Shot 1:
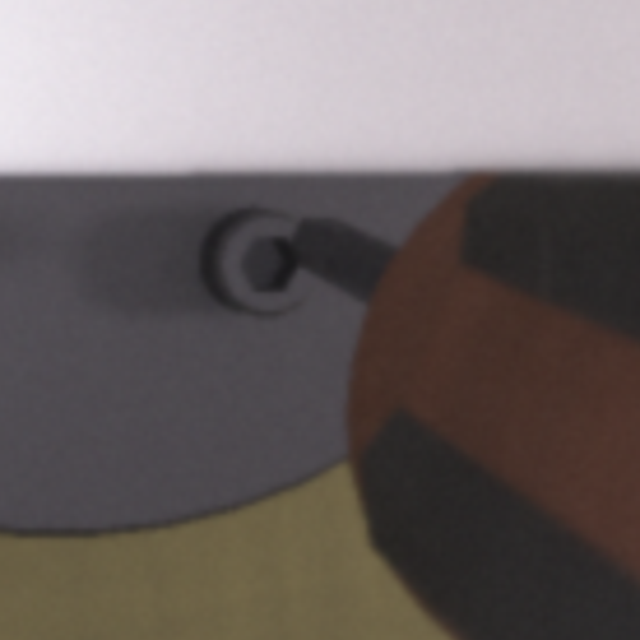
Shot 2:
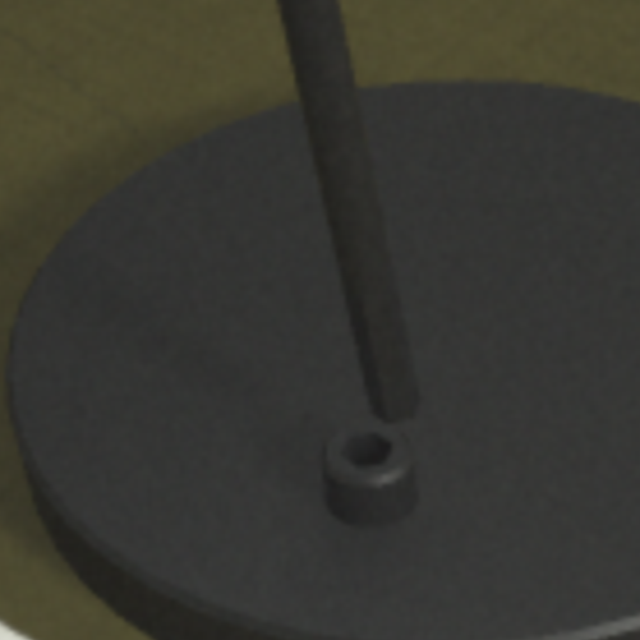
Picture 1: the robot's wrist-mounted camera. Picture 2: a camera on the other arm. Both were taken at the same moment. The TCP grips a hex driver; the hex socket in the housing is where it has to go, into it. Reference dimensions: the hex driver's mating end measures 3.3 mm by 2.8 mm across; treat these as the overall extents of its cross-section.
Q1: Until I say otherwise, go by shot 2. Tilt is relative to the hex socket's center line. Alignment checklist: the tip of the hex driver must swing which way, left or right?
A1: left
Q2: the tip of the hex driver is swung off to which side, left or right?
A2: right
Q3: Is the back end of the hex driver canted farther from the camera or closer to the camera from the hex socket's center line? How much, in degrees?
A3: Farther, 1°
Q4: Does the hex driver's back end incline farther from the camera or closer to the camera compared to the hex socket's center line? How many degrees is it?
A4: Farther, 1°
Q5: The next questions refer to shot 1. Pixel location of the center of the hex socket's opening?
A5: (270, 264)
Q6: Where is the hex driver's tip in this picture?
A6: (316, 242)
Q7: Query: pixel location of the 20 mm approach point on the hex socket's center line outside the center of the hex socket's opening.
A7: (378, 284)
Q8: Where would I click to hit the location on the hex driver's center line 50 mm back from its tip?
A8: (592, 385)
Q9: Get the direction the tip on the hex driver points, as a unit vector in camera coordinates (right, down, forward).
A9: [-0.38, -0.06, 0.92]
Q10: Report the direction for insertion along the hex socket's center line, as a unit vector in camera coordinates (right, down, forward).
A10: [-0.45, 0.00, 0.89]
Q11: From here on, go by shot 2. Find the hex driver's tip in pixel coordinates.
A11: (396, 410)
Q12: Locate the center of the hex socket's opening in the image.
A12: (367, 450)
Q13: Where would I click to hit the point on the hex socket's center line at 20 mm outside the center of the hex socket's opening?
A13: (338, 179)
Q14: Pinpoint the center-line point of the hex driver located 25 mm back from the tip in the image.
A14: (317, 43)
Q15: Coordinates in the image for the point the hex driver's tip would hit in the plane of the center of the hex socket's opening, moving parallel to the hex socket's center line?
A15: (400, 451)
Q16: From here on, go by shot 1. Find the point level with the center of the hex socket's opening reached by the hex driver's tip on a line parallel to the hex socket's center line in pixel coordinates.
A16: (299, 239)
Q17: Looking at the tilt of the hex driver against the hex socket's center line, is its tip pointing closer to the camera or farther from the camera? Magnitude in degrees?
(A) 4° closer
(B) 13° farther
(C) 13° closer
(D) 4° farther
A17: D
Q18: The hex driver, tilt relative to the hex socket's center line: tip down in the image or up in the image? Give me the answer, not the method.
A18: Up
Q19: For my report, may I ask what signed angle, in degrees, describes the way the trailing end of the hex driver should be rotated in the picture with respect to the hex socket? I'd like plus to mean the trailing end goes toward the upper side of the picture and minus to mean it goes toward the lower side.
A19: +4°
